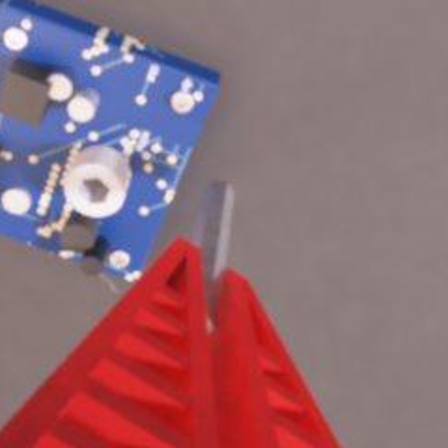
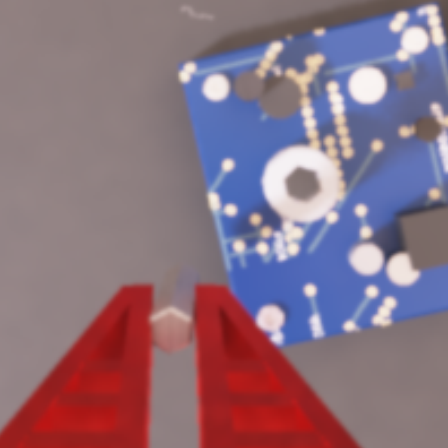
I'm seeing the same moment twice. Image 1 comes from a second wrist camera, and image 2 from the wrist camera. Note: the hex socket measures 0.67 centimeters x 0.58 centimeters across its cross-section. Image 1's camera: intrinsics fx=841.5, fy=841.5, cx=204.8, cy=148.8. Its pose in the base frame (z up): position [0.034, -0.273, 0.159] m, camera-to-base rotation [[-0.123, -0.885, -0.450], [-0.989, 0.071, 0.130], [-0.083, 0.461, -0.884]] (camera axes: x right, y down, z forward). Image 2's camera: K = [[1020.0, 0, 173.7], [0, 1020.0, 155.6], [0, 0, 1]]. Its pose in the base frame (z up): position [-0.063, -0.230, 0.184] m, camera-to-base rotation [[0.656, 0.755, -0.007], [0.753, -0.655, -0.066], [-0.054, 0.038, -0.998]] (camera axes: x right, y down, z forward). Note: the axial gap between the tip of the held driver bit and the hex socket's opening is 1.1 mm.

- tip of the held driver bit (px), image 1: (218, 191)
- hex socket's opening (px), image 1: (93, 191)
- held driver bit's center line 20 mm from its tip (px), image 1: (209, 248)
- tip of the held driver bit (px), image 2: (182, 279)
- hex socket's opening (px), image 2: (302, 184)
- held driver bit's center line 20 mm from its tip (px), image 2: (177, 301)
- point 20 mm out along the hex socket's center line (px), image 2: (312, 193)
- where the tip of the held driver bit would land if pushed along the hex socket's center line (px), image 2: (182, 278)
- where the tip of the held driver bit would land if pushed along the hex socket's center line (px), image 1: (219, 188)

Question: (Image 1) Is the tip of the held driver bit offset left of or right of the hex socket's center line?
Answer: right

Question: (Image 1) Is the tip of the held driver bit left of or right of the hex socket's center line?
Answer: right

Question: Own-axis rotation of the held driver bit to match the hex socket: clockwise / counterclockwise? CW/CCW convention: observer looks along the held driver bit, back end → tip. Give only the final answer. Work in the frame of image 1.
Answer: counterclockwise

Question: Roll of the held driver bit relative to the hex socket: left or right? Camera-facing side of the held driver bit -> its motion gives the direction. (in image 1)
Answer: right

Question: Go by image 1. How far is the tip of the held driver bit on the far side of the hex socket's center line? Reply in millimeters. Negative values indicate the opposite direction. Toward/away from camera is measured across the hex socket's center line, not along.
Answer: -8.2

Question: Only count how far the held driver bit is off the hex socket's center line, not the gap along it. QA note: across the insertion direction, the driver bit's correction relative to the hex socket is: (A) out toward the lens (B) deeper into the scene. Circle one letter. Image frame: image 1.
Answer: B

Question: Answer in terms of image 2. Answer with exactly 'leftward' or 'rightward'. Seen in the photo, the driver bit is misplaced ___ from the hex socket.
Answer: leftward

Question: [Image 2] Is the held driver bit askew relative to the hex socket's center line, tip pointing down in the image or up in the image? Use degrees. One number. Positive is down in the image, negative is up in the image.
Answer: 0
